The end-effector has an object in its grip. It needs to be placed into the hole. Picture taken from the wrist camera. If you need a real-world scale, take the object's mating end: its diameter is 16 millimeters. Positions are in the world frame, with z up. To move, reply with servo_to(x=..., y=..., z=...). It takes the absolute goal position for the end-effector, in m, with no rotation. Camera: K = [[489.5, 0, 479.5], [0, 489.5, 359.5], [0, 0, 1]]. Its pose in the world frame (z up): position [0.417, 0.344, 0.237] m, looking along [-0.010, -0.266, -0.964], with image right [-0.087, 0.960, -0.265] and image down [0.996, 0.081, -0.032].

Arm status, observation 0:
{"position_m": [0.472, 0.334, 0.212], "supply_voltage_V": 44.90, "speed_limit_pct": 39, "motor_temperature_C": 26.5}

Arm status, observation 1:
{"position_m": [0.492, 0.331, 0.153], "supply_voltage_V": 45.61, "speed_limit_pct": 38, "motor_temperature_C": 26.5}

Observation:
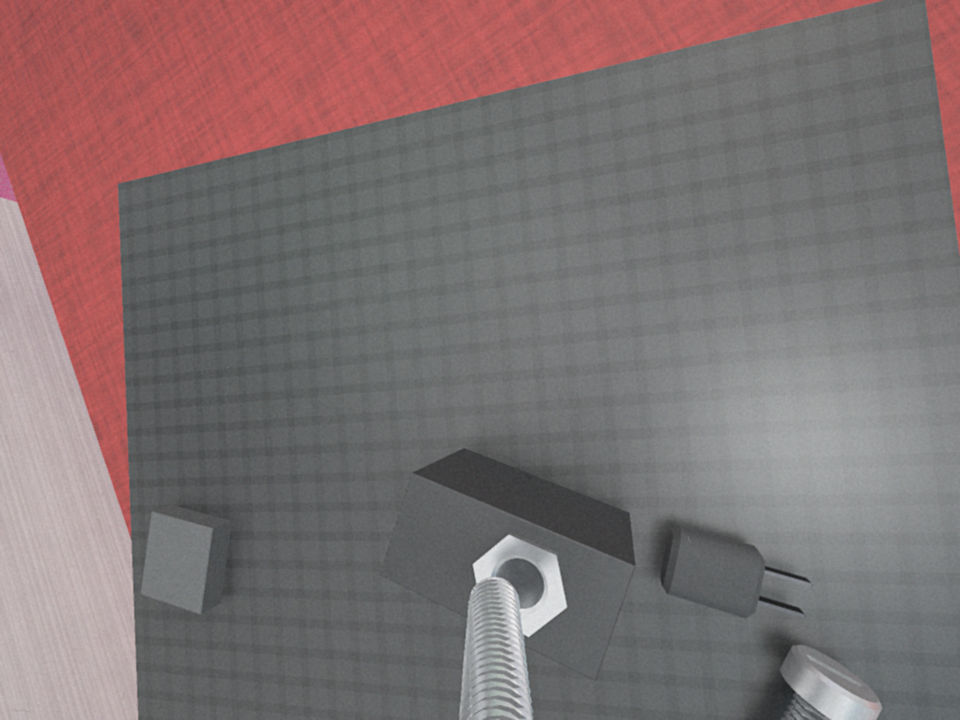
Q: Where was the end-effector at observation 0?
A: [0.472, 0.334, 0.212]
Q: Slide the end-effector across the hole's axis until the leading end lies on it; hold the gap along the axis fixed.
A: servo_to(x=0.492, y=0.336, z=0.153)
